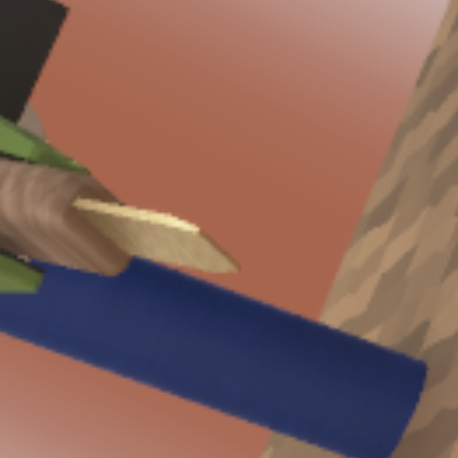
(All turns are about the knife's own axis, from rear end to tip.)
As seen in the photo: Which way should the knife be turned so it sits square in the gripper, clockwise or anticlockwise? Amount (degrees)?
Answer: 12° anticlockwise
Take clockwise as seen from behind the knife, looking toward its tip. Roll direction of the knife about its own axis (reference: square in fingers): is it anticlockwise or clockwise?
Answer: Anticlockwise
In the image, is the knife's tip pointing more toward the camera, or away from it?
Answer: Toward
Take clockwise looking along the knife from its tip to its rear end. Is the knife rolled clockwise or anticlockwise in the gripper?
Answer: Clockwise
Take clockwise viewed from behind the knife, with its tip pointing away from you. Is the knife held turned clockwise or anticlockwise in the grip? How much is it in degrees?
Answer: 12° anticlockwise
